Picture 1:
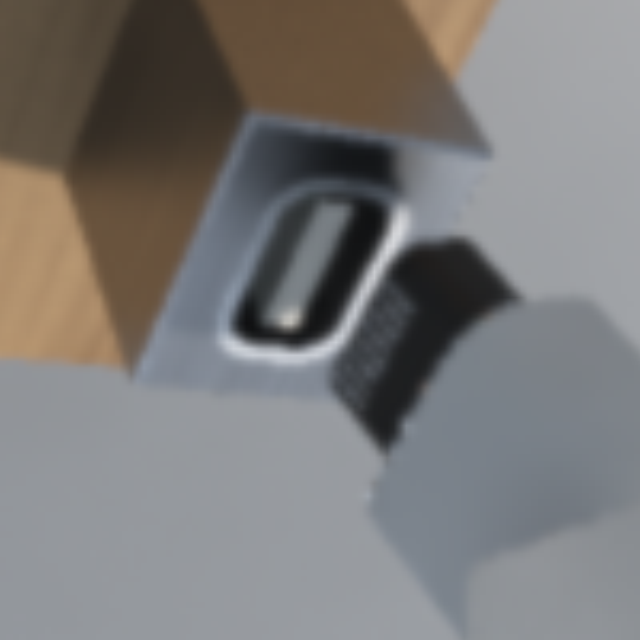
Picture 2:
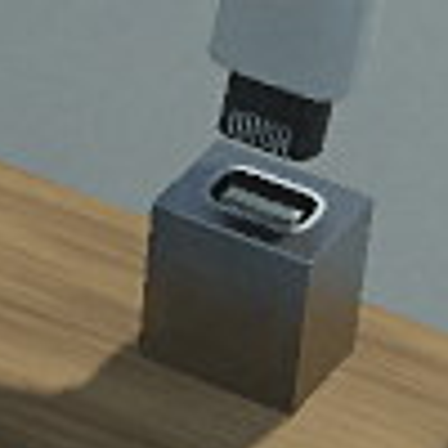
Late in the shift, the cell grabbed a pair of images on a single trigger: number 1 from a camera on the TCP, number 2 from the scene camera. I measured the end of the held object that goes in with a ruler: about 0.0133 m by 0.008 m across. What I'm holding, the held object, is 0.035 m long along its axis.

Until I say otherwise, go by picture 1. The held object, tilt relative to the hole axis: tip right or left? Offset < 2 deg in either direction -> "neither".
Left
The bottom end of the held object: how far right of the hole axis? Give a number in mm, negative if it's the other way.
4.2
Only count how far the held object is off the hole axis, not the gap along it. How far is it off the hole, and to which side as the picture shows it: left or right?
4.2 mm to the right
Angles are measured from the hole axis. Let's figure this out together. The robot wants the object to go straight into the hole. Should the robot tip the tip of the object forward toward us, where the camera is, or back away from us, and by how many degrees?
Back away from us, 11 degrees.
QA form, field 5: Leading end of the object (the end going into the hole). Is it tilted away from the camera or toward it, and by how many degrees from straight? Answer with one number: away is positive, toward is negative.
-11°
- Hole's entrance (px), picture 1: x=310, y=273
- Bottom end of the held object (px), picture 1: x=399, y=314
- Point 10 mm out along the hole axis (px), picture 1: x=355, y=374
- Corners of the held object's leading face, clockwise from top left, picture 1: x=394, y=239, x=485, y=232, x=404, y=381, x=314, y=394
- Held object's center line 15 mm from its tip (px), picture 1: x=532, y=474
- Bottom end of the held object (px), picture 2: x=269, y=141
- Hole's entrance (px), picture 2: x=263, y=198
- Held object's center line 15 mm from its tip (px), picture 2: x=294, y=29
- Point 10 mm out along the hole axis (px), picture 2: x=271, y=132
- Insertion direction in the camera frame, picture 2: [-0.07, 0.67, 0.74]
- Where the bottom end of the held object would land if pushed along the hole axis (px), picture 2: x=265, y=179
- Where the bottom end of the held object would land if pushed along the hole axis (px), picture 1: x=372, y=258
